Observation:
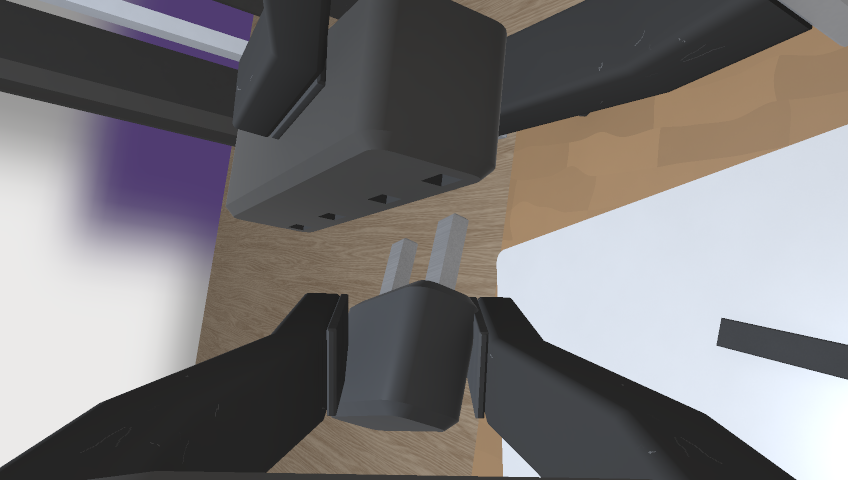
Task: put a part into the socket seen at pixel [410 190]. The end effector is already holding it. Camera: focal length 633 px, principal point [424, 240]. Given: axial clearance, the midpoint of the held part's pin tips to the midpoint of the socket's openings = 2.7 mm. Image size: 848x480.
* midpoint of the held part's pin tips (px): [428, 231]
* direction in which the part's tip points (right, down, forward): [0.21, -0.90, 0.39]
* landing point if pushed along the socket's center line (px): [429, 220]
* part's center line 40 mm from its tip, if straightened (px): [410, 405]
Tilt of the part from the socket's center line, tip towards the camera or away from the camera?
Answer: away
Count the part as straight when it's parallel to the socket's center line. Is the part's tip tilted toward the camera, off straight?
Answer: No.
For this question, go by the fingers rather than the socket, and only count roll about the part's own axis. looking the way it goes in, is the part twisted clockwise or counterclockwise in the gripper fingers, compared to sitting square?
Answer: clockwise
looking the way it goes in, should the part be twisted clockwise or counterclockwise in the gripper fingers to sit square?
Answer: counterclockwise
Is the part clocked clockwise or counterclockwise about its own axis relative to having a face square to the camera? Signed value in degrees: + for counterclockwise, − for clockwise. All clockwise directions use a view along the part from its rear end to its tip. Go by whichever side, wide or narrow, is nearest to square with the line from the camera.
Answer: -26.6
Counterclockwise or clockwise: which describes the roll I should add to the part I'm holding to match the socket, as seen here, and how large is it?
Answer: Clockwise, 2.2°.
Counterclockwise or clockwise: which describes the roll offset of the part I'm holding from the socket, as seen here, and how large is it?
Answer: Counterclockwise, 2.2°.
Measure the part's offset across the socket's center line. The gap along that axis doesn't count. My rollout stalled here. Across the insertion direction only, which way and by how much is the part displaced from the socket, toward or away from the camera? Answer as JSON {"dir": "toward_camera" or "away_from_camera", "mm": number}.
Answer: {"dir": "away_from_camera", "mm": 25.5}
